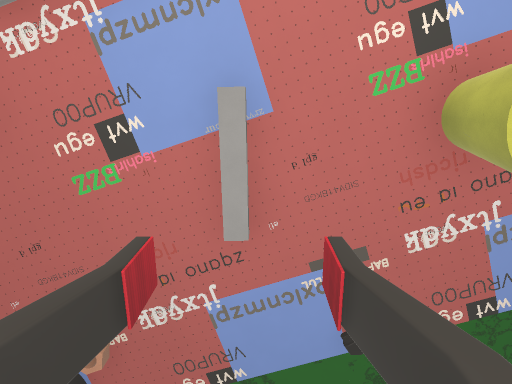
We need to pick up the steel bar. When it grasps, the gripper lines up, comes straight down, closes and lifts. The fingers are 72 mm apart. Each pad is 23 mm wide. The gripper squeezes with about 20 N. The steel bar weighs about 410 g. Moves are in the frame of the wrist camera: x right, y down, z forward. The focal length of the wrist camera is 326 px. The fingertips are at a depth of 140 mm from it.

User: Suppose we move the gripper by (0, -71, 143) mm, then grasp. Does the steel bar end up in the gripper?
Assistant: Yes

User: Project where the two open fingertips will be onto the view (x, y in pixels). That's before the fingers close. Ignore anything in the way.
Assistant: (205, 144) and (288, 143)

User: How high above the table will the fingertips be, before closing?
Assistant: 4 mm

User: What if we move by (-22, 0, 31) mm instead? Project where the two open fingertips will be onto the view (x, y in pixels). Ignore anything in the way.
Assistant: (131, 248) and (268, 248)

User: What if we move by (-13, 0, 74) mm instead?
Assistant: (169, 237) and (279, 237)

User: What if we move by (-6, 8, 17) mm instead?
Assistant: (155, 270) and (304, 270)
